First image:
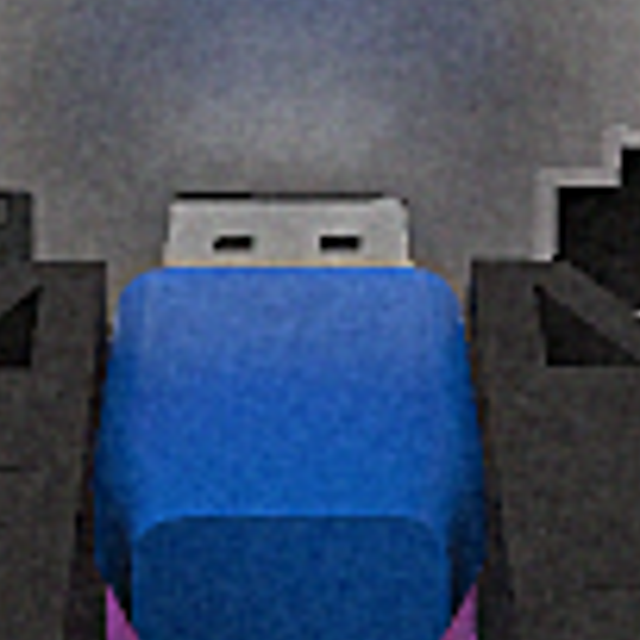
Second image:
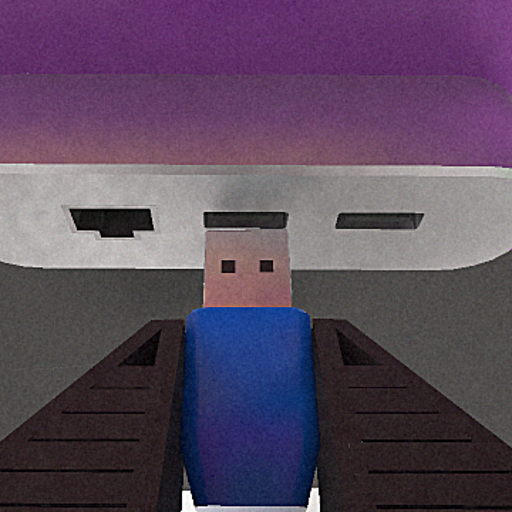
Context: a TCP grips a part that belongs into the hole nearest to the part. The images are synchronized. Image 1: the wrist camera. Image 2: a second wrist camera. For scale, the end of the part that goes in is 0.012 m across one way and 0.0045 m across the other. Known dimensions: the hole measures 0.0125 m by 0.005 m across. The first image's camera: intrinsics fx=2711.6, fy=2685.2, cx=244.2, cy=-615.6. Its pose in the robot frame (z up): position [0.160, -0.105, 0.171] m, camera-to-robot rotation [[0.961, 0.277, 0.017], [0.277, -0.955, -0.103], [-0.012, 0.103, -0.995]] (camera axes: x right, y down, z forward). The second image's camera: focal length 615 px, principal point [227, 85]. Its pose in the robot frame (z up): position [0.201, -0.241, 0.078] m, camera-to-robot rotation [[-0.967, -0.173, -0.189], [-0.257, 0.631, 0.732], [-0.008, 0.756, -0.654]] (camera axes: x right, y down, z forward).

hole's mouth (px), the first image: [290, 240]
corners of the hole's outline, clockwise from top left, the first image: [172, 192], [410, 197], [408, 289], [170, 283]
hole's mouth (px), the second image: [245, 220]
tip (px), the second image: [246, 236]
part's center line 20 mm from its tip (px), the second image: [248, 381]
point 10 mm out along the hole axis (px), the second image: [246, 285]

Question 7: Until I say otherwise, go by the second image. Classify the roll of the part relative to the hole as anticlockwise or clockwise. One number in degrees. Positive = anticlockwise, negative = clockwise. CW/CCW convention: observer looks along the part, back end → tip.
1.6
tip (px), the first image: [287, 240]
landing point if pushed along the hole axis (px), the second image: [246, 223]
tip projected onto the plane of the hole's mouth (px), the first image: [287, 223]
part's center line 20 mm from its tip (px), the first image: [288, 427]
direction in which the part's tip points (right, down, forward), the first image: [0.01, -0.10, 0.99]

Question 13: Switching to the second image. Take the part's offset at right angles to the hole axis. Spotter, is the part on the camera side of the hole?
No

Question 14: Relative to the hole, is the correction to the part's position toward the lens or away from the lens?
Toward the lens
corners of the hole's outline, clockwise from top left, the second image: [202, 211], [288, 212], [286, 228], [203, 228]
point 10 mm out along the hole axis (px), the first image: [291, 325]
